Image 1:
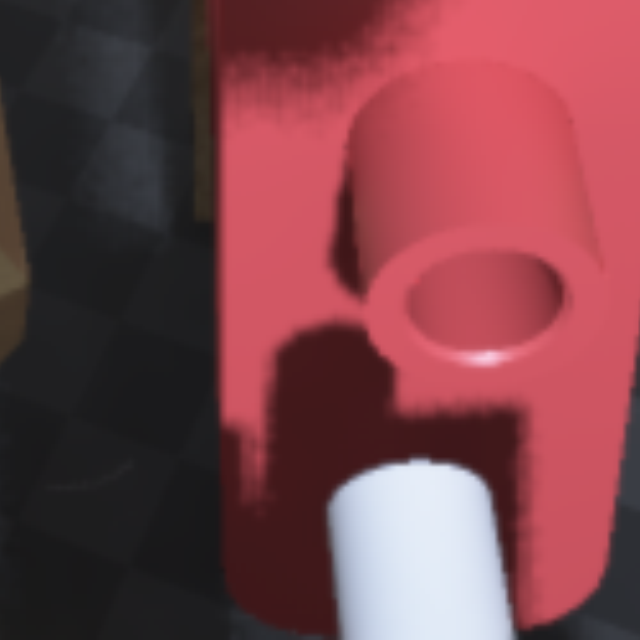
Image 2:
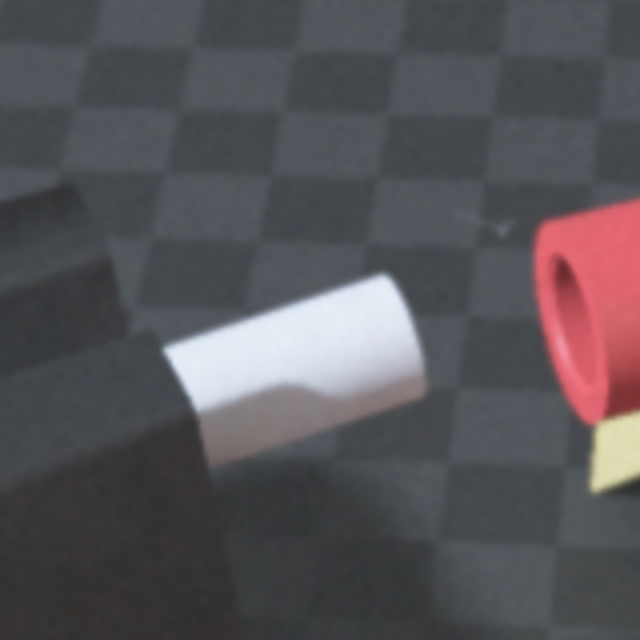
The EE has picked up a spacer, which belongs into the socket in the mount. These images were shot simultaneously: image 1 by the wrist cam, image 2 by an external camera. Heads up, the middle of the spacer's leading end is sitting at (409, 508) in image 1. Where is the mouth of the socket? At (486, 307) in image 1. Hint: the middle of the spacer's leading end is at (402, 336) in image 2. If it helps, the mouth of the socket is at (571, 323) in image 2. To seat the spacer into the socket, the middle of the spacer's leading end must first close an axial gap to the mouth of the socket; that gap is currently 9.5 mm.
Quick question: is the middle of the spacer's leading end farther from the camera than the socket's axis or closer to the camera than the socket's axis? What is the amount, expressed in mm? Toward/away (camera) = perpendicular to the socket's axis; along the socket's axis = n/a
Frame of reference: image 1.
farther, 1.4 mm
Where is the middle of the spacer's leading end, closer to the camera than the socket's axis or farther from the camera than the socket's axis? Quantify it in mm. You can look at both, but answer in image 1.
farther, 1.4 mm
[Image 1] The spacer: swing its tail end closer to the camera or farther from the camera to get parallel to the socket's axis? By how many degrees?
closer, 5°
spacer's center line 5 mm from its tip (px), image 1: (423, 615)
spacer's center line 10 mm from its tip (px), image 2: (252, 386)
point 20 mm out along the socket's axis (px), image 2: (262, 397)
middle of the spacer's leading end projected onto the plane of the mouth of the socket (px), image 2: (544, 302)
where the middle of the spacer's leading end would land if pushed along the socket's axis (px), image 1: (390, 336)
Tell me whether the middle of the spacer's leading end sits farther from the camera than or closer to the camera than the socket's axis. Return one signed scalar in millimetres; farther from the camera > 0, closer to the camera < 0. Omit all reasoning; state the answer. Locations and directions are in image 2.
+5.1
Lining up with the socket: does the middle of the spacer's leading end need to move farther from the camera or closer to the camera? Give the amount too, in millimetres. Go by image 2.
closer, 5.1 mm
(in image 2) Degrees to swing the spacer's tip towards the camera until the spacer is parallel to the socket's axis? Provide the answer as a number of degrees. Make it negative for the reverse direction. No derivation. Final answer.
-1
